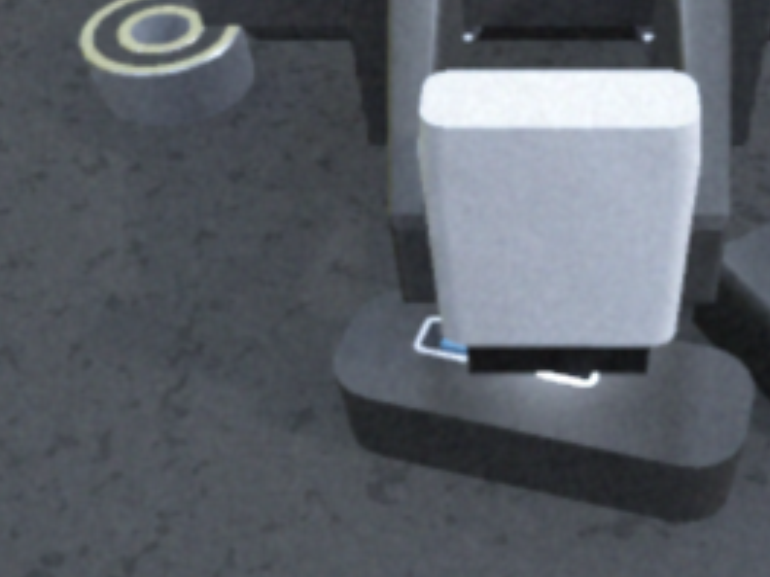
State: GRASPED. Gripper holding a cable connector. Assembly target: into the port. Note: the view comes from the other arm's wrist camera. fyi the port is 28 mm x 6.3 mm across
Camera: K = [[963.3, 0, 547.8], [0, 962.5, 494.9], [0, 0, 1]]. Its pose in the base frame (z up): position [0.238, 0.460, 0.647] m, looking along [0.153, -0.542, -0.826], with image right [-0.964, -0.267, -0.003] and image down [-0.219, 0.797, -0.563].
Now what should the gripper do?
Twist the cable connector 15° clockwise, as seen from its upper end. Shift the cable connector 8 mm left and 3 mm to the far side. Then slide it straight in.
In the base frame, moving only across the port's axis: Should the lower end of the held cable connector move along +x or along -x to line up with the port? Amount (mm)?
8 mm +x
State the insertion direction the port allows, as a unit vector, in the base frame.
[0.00, 0.00, -1.00]
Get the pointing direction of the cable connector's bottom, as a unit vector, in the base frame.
[0.00, 0.00, -1.00]
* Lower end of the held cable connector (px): [557, 361]
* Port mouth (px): [508, 350]
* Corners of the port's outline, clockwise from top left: [431, 319], [600, 353], [590, 383], [418, 347]
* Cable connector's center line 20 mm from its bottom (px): [558, 264]
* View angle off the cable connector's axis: 42°
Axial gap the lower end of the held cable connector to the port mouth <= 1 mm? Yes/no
Yes
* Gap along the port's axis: 0 mm
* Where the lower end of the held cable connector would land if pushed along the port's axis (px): [557, 362]
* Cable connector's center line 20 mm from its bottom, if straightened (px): [558, 264]
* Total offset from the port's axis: 8 mm
